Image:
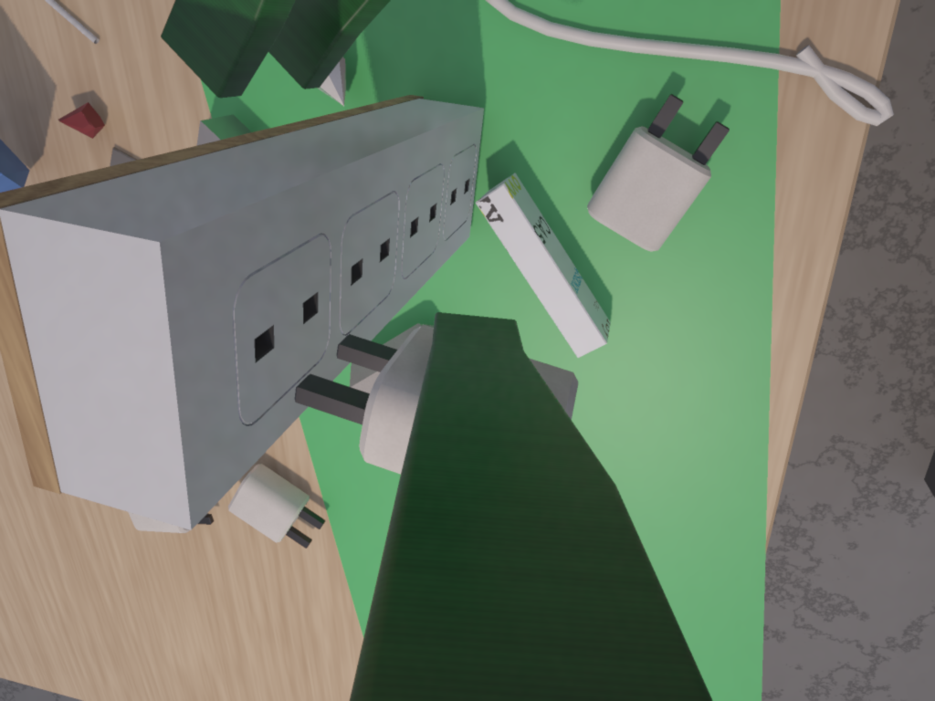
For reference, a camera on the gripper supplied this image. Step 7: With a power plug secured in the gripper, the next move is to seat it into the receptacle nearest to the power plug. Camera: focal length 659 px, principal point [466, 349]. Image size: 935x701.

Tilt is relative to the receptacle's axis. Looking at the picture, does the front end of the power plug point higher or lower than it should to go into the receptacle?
higher
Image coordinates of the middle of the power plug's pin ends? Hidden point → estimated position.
[322, 364]
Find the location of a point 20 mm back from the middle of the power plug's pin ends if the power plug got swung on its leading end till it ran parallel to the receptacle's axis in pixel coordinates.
[403, 383]
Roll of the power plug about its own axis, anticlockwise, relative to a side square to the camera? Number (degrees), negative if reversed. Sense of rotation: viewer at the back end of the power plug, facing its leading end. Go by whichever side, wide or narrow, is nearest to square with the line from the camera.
+34
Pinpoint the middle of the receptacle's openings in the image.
[289, 324]
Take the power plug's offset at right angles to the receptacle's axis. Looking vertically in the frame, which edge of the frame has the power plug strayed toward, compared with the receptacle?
The bottom edge
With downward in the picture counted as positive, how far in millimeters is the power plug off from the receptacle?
+7 mm
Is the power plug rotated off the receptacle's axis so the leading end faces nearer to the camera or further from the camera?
Nearer
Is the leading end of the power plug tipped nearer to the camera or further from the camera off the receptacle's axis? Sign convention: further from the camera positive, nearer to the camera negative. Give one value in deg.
-4
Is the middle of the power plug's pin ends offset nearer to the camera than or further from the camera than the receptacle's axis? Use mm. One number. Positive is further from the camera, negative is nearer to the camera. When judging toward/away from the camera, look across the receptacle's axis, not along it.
+1
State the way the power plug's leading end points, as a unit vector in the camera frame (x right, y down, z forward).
[-0.95, -0.30, 0.11]
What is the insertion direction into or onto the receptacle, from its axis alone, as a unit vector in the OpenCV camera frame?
[-0.96, -0.21, 0.18]
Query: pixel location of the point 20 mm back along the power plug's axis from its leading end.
[402, 391]
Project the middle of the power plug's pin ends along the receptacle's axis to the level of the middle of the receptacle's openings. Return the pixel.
[283, 355]
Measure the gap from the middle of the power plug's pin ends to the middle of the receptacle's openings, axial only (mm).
10 mm
